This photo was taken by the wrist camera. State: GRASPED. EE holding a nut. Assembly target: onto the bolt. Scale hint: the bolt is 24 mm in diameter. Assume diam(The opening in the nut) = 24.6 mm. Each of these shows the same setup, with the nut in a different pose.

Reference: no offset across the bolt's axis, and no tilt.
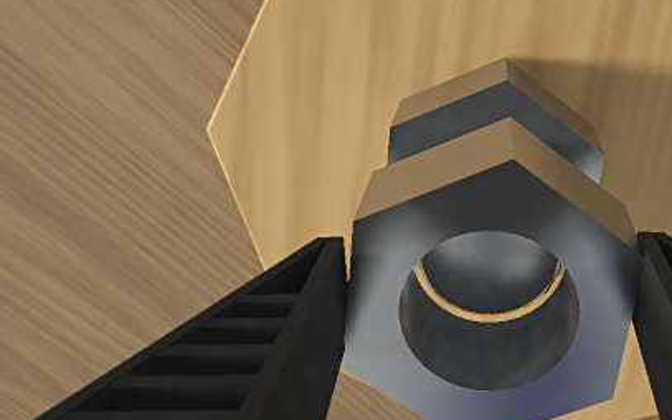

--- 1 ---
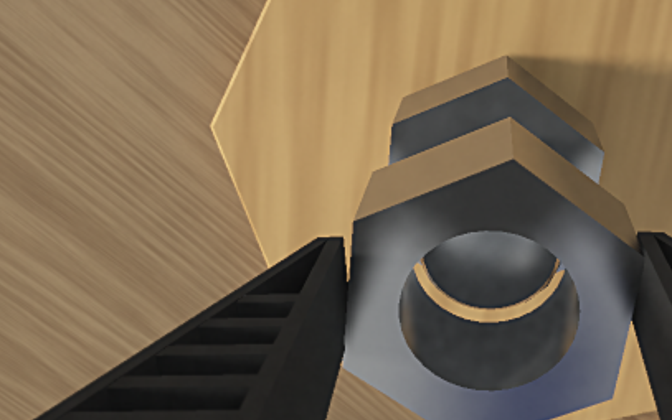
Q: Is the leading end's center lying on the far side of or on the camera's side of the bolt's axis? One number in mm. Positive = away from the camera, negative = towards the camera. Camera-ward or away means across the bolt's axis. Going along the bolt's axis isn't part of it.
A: 0

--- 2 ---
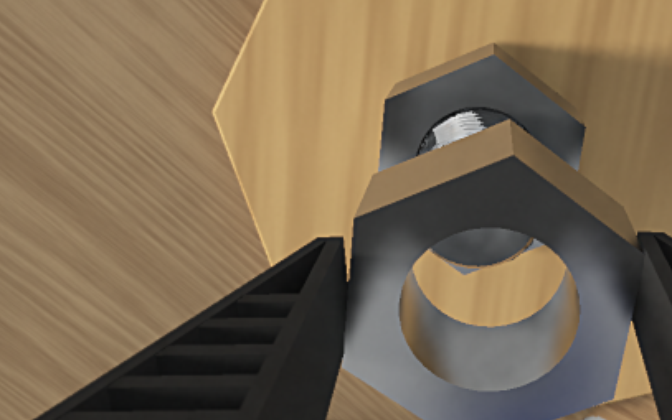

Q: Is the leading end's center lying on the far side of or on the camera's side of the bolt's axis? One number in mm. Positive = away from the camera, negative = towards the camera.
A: +5

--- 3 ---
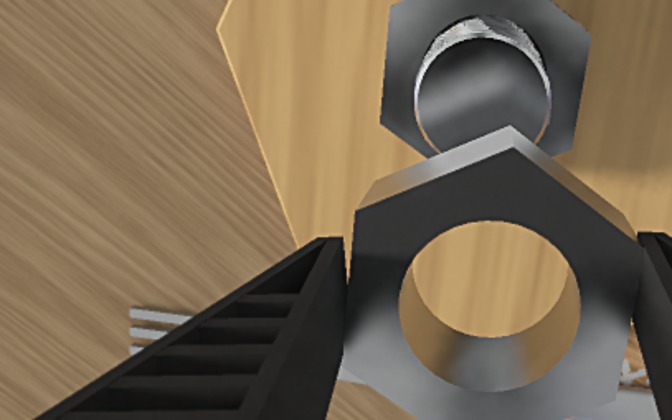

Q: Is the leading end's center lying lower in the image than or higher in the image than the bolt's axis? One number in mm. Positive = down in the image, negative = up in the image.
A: +22

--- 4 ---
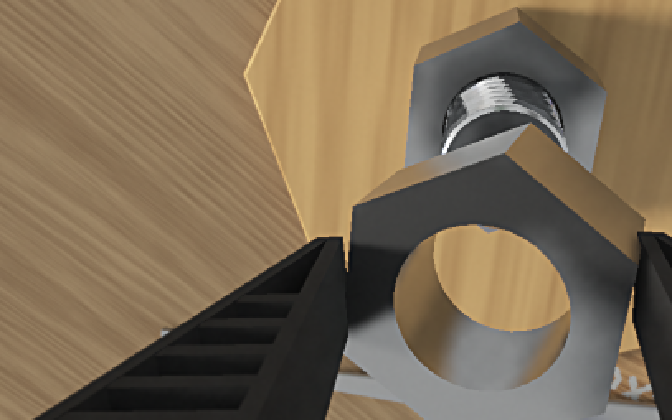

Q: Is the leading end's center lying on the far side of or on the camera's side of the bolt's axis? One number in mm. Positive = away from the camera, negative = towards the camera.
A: +7

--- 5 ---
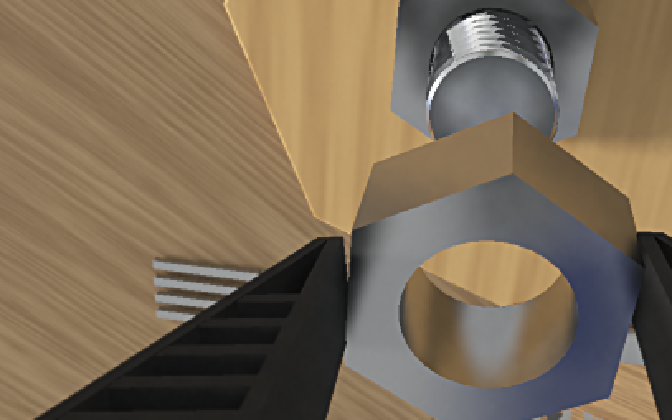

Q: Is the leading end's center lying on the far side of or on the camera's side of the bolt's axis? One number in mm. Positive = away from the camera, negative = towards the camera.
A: +11

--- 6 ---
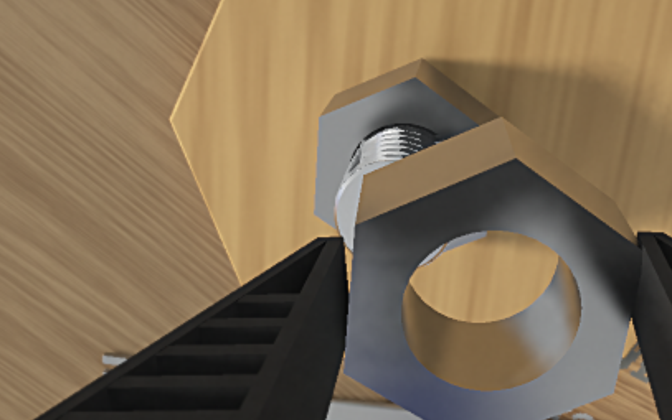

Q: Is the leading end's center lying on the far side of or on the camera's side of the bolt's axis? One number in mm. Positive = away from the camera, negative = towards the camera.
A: -9

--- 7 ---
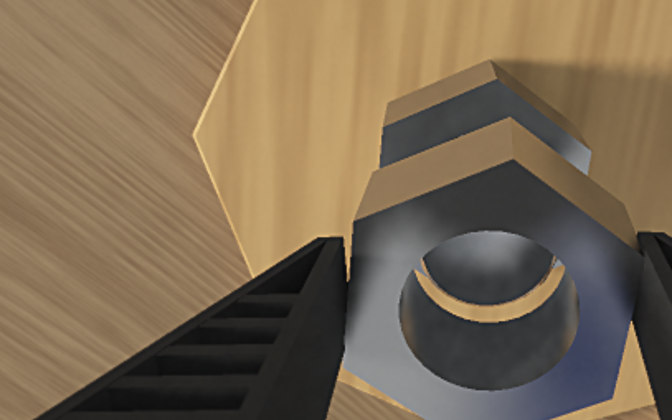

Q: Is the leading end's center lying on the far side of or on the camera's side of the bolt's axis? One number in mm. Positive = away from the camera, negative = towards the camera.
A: 0
